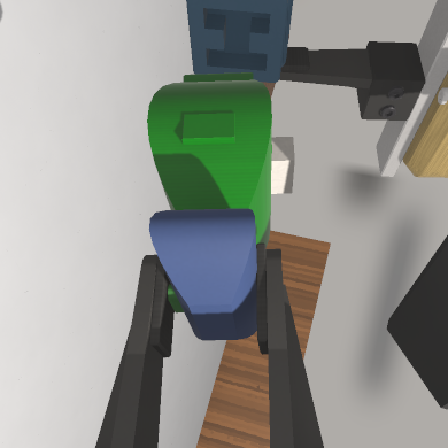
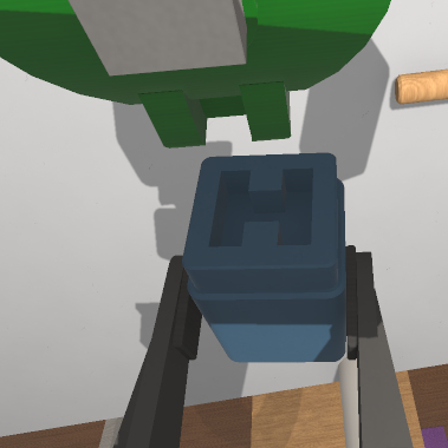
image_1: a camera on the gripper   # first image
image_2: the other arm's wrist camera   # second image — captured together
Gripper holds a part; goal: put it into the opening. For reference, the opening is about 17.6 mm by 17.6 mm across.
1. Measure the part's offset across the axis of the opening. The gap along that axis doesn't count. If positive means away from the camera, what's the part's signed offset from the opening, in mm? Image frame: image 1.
+1.9 mm

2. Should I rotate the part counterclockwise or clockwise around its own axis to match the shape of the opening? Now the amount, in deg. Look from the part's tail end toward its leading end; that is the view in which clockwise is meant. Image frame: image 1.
4° clockwise

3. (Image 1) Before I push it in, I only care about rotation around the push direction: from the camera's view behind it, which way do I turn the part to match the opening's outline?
Clockwise

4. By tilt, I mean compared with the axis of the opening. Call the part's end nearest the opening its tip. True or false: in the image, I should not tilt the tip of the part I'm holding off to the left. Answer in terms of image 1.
True

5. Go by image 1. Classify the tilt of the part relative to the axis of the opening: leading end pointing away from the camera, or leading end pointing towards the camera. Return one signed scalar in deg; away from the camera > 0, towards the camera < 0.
1

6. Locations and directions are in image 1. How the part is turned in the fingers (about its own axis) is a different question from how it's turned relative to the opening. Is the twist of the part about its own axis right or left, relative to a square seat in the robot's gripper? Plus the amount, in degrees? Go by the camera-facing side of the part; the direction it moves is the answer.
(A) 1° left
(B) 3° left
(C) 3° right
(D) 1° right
C

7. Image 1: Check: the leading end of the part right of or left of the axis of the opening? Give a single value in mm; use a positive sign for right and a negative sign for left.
-1.8

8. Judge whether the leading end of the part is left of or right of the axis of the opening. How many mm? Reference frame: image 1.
1.8 mm left
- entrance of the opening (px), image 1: x=236, y=41
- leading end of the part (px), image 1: x=221, y=99
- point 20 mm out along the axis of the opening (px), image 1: x=229, y=93
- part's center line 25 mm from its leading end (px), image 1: x=219, y=175
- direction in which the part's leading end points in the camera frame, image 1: [-0.01, -0.90, 0.44]
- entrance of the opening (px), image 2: x=263, y=205
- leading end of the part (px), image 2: x=230, y=100
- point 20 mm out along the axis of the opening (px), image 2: x=241, y=114
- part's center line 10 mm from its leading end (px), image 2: x=212, y=35
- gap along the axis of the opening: 20.9 mm
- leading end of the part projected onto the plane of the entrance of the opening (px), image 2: x=255, y=197
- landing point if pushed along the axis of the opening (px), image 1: x=229, y=46

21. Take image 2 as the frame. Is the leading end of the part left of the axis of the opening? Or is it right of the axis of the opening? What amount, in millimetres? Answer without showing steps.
1.0 mm left

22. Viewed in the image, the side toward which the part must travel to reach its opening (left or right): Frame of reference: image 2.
Right
